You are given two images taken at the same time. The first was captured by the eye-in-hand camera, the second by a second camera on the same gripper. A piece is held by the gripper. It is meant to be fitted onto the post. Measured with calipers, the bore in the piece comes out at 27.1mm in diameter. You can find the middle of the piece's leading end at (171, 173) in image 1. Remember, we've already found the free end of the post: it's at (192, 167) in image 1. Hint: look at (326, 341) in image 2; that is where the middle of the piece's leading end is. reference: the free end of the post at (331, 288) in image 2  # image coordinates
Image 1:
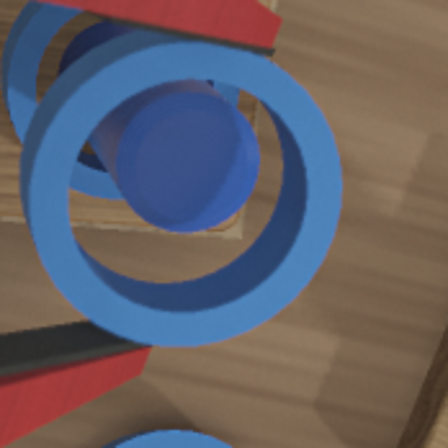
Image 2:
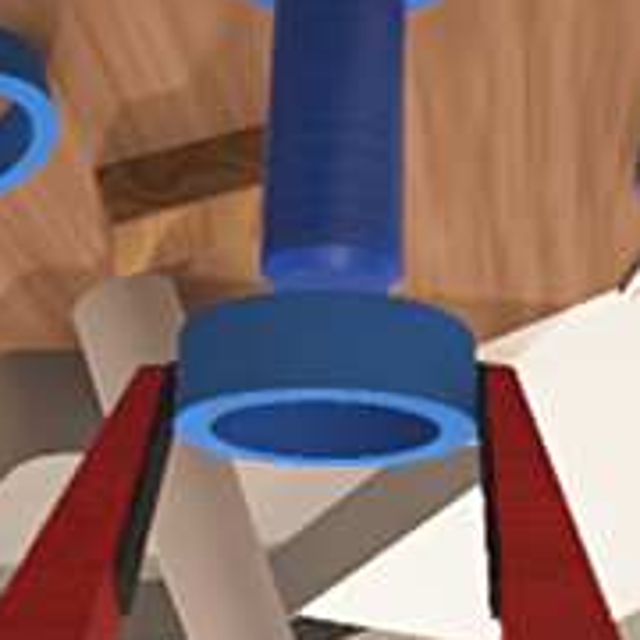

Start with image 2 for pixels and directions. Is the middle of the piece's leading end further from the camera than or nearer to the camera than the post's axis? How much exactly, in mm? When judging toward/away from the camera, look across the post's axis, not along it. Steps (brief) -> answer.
Image 2: leading end at (326, 341), post at (331, 288)
Image 1: leading end at (171, 173), post at (192, 167)
Let g be the gap along the axis, d the offset away from image 2's camera, and s the offset to the right in image 2
s ≈ -0.5 mm
In image 2 it looks 6.4 mm out along the axis: 0.93 g + 0.36 d = 6.4
In image 1 it looks -0.9 mm out along the axis: 0.31 g + 0.85 d - 0.42 s = -0.9
Solving: g = 8.6 mm, d = -4.4 mm
=> 4.4 mm nearer

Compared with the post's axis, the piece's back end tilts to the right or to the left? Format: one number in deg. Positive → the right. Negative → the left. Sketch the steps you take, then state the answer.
Leading end at (326, 341)
10 mm back along its center line: (325, 422)
If it were straight, that would be at (325, 422)
The difference has a component of 0.4 px to the right
At about 8.6 px/mm, that's 0.4 / 8.6 = 0.0 mm
Its back end leans asin(0.0 / 10) = 0° that way
=> 0
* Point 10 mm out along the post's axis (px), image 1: (209, 187)
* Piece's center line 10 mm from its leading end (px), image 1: (188, 195)
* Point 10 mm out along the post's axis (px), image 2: (330, 364)
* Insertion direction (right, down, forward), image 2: [0.00, -0.93, 0.37]
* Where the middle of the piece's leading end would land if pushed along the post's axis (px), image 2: (328, 275)
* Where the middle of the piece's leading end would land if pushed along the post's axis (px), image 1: (158, 156)
